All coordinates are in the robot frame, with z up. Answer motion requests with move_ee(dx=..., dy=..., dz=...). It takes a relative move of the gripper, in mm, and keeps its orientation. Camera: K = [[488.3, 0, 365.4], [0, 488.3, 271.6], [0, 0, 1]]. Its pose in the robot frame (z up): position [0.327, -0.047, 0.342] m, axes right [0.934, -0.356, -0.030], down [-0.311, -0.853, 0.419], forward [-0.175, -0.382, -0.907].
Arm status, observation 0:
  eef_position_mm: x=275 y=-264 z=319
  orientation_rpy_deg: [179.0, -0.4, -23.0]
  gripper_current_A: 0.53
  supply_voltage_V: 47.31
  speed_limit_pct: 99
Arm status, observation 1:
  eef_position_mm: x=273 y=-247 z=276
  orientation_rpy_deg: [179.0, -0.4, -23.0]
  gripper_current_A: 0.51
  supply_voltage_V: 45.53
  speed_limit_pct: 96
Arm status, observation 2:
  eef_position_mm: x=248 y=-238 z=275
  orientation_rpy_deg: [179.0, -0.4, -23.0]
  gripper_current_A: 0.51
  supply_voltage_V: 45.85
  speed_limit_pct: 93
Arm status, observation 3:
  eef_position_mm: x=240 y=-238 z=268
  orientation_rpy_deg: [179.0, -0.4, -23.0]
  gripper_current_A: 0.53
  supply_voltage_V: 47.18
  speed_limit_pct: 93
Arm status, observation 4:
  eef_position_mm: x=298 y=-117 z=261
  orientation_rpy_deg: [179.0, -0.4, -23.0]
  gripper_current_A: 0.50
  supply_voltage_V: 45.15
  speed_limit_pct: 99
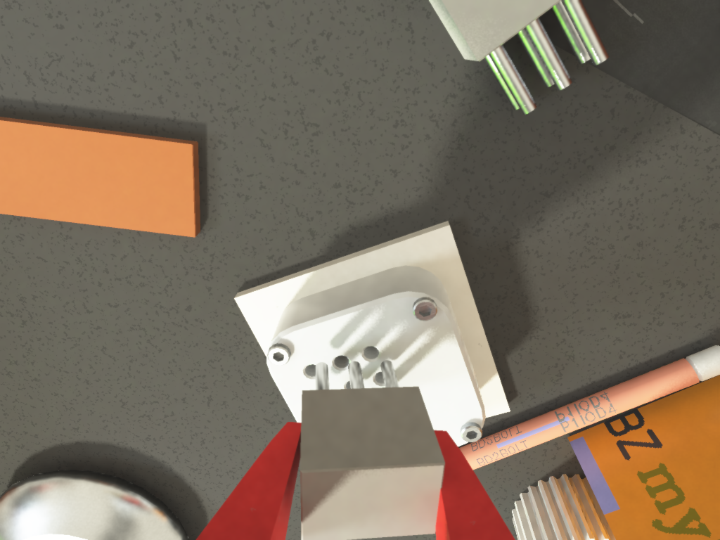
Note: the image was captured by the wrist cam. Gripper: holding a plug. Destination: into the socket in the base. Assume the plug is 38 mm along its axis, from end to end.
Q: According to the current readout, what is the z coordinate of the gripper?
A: 261
